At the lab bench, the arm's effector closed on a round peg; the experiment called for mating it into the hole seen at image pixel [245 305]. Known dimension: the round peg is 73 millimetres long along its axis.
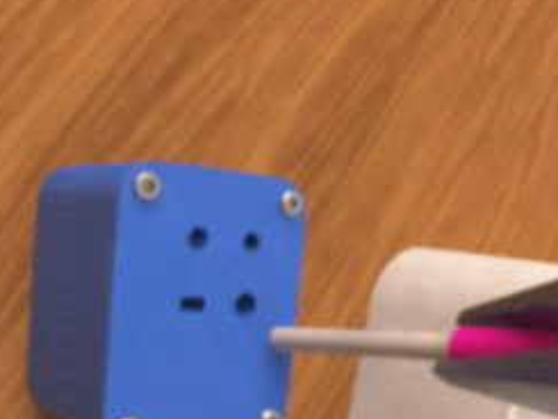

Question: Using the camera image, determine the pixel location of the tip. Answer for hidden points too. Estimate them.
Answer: (277, 339)

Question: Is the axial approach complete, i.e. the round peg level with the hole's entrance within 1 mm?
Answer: yes

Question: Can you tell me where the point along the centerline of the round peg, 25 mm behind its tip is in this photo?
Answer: (362, 343)

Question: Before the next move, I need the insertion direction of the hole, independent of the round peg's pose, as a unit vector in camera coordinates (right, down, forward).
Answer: [-0.59, -0.21, 0.78]

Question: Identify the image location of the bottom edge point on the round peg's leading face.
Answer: (275, 350)

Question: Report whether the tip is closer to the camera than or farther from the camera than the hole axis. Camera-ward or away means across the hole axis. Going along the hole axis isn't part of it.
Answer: farther

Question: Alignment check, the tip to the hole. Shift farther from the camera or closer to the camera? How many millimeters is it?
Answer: 10.5 mm closer

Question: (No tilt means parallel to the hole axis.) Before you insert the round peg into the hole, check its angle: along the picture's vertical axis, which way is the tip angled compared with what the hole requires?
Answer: Down

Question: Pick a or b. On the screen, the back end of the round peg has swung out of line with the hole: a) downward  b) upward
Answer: b

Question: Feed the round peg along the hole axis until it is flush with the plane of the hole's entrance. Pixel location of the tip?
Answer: (275, 338)

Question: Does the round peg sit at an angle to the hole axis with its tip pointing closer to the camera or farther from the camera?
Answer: closer

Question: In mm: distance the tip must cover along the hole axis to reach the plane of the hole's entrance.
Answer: 0.5 mm
